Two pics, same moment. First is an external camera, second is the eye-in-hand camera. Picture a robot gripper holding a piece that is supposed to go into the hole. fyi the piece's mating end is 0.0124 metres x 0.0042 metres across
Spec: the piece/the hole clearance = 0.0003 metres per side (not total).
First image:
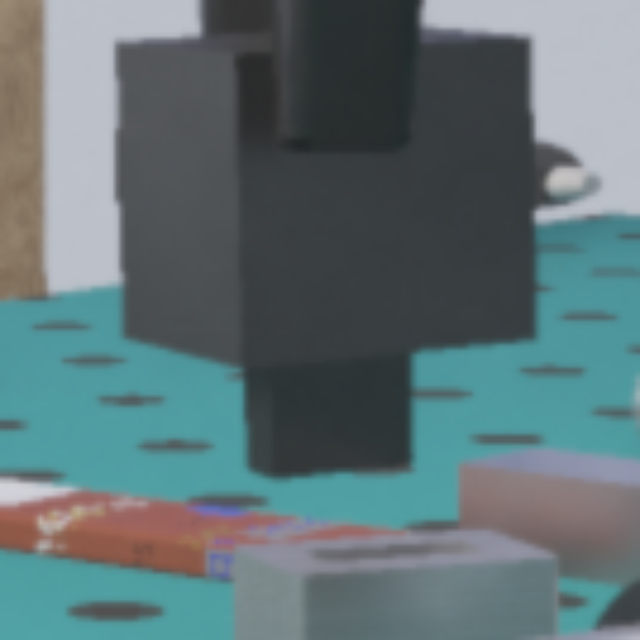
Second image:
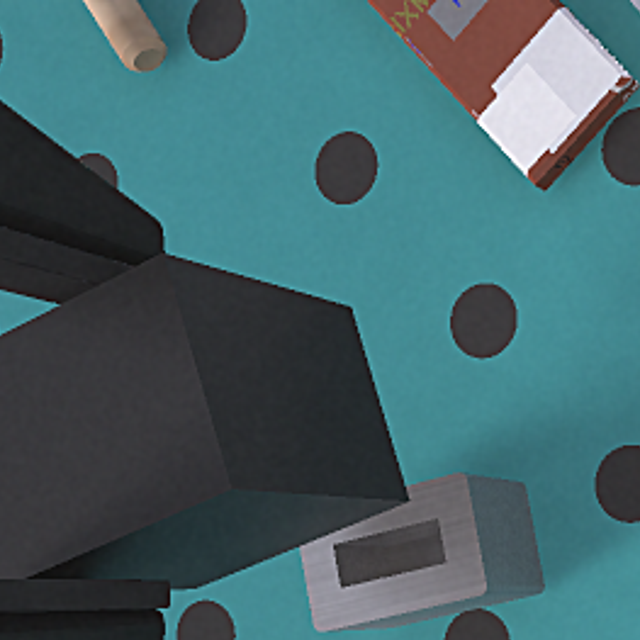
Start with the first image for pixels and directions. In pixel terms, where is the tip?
x=330, y=469
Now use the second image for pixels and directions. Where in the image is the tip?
x=338, y=458
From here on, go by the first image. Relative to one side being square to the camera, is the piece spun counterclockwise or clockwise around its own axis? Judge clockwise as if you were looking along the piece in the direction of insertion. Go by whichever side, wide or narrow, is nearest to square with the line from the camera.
Counterclockwise
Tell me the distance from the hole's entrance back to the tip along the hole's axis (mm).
4.7 mm
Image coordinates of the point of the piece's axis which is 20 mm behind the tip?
x=324, y=209
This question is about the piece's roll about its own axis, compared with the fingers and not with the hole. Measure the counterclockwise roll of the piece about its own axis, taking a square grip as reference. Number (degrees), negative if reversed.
18
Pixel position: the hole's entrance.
x=394, y=551
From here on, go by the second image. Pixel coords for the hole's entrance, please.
x=388, y=553
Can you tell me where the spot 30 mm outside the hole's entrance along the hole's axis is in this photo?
x=180, y=545
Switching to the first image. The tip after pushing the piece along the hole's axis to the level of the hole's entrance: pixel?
x=330, y=530
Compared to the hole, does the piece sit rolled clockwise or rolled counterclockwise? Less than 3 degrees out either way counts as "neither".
Counterclockwise
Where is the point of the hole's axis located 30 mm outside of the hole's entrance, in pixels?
x=391, y=149
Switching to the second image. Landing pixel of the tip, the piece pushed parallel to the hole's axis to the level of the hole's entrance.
x=365, y=462
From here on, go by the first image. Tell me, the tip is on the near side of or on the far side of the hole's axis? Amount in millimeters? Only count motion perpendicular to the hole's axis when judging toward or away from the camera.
Far side, 8.8 mm
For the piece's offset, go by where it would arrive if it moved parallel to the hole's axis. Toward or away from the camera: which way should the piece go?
Toward the camera
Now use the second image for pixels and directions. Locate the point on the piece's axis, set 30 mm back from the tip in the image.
x=103, y=432
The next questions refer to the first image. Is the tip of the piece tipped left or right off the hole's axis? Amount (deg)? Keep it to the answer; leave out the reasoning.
Right, 1 degree
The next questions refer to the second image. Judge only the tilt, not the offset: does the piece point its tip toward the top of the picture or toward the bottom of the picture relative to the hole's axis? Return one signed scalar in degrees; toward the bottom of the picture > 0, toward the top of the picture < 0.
-1
